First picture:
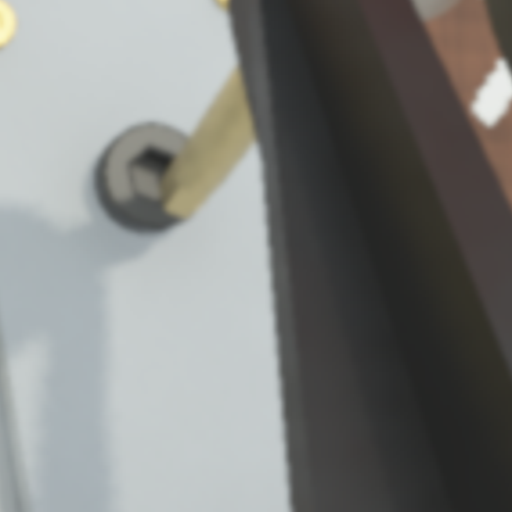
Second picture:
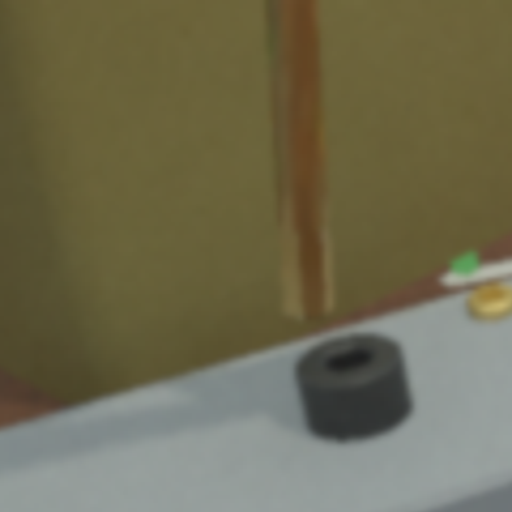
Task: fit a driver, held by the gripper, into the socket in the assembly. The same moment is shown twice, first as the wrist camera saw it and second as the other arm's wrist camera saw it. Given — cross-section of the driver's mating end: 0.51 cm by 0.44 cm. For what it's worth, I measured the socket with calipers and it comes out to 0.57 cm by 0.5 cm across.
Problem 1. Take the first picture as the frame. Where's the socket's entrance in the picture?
(155, 174)
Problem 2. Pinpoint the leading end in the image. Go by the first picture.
(181, 195)
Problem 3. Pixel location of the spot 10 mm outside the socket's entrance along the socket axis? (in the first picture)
(174, 162)
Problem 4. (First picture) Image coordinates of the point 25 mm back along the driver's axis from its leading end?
(230, 126)
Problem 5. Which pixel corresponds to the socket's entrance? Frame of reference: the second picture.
(348, 357)
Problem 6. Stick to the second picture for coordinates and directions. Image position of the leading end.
(309, 311)
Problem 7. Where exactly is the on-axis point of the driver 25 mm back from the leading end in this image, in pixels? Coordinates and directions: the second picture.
(295, 86)
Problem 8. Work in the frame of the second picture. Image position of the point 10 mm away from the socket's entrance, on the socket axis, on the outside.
(330, 274)
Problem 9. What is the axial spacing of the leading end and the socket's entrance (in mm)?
6.9 mm
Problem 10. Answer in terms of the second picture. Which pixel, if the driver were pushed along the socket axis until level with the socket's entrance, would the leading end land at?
(321, 368)
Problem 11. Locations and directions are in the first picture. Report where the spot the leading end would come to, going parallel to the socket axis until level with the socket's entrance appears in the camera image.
(168, 202)
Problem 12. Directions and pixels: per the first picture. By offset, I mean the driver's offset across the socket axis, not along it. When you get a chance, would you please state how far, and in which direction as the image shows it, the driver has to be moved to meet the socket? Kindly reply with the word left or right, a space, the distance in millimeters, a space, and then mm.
left 1.1 mm
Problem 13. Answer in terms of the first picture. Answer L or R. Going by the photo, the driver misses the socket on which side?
R
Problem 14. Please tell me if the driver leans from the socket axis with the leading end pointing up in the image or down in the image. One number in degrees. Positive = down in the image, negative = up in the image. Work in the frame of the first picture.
8
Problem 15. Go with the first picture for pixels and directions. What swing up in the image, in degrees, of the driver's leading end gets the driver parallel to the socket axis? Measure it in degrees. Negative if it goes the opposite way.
8
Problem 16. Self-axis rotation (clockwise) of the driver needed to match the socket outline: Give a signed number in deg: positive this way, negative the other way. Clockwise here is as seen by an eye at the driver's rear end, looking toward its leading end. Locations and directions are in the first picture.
0
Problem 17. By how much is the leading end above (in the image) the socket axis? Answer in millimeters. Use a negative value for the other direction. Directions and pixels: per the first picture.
-3.0
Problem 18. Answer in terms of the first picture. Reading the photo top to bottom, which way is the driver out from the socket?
Toward the bottom
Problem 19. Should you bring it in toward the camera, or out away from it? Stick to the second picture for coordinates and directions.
Out away from it
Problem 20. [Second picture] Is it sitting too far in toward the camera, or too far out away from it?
Too far in toward the camera
